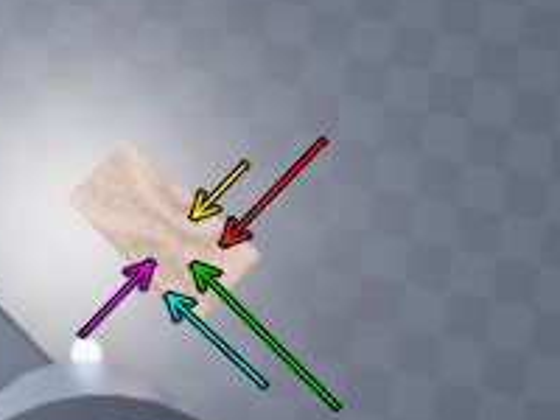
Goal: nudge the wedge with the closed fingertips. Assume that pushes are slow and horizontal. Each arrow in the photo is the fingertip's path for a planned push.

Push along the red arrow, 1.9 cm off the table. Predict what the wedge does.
It slides, and turns clockwise by about 15° (seen from above).
